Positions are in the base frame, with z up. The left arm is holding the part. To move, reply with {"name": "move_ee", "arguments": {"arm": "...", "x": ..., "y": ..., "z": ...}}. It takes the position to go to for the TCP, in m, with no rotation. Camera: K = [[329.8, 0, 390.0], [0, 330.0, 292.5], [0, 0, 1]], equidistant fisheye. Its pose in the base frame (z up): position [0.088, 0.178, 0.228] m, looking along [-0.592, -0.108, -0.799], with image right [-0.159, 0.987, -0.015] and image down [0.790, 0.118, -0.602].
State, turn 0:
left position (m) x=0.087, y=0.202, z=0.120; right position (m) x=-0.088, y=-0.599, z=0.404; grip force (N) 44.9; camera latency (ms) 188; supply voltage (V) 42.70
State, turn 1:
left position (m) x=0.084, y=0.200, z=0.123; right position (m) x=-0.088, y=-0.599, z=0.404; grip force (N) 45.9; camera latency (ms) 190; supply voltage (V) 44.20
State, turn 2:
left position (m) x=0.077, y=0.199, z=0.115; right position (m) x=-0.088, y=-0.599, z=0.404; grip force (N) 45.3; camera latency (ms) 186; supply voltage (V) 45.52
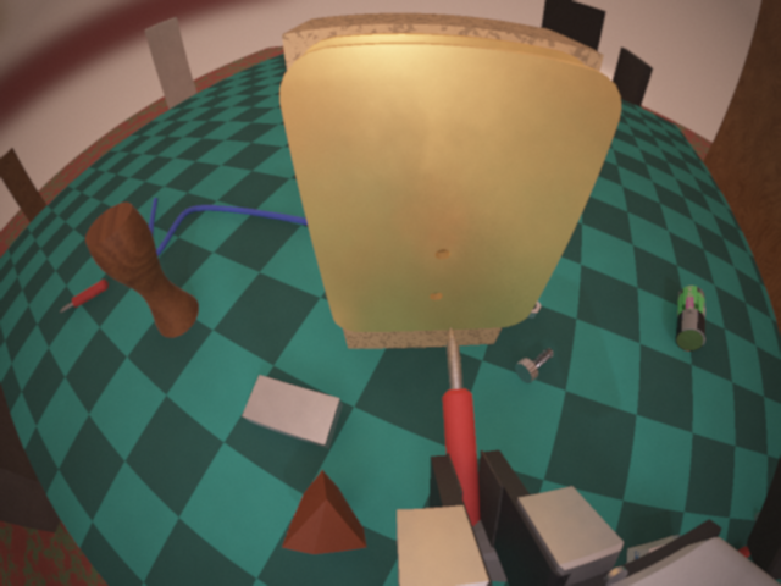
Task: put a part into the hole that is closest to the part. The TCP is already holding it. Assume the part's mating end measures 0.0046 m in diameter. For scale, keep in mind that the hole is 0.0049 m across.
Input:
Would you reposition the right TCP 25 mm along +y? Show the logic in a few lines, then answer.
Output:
Now at x=-0.088, y=-0.599, z=0.404
Move by x=0.000, y=0.025, z=0.000
x: -0.088 + 0.000 = -0.088
y: -0.599 + 0.025 = -0.574
z: 0.404 + 0.000 = 0.404
Answer: {"name": "move_ee", "arguments": {"arm": "right", "x": -0.088, "y": -0.574, "z": 0.404}}
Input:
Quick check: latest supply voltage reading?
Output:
45.52 V
